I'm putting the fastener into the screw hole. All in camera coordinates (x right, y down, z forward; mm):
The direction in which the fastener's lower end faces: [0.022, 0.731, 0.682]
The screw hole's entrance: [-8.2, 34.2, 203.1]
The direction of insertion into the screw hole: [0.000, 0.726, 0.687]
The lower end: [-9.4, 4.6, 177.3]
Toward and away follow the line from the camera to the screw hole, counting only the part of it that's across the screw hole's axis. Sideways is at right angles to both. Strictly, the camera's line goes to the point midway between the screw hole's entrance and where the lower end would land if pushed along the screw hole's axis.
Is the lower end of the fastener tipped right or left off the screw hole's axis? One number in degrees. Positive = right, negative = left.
1

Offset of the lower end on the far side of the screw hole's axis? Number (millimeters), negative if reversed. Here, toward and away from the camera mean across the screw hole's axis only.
1.6

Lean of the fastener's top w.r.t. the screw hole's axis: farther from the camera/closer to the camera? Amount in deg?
0°

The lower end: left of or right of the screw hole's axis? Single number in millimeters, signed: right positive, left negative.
-1.1
